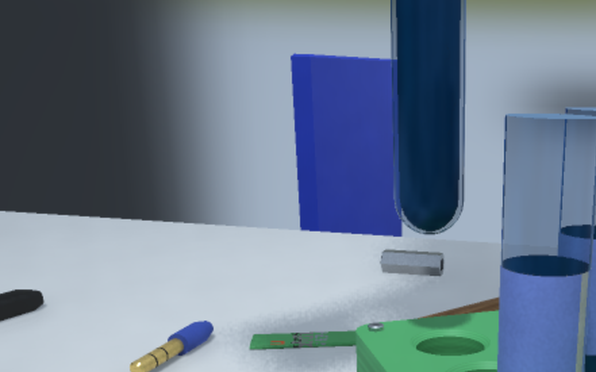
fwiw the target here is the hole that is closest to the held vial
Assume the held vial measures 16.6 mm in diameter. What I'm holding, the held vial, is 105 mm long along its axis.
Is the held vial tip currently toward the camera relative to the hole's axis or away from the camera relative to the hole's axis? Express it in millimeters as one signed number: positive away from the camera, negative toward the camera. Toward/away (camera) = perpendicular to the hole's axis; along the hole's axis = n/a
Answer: 0
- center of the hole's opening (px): (450, 341)
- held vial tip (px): (429, 233)
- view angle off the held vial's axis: 78.0°
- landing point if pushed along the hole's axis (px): (429, 341)
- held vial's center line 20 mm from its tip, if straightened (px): (429, 148)
